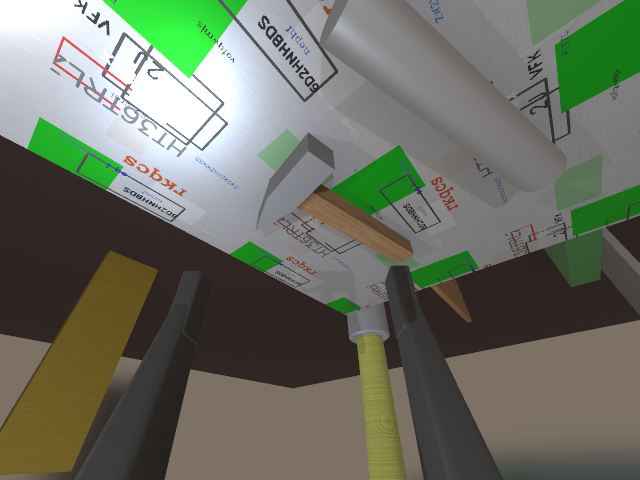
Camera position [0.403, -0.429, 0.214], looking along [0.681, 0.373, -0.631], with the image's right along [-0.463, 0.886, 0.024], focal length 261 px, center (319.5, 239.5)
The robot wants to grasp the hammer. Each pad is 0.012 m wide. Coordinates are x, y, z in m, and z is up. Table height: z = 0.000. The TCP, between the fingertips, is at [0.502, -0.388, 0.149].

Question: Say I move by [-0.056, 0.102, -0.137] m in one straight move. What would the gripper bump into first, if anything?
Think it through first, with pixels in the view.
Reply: Path of the gripper's tip: [297, 276] to [447, 125]
Height above the table: 0.149 m to 0.013 m
After 0.142 m, a finger hits the solid steel rod at [490, 136].
Answer: The solid steel rod
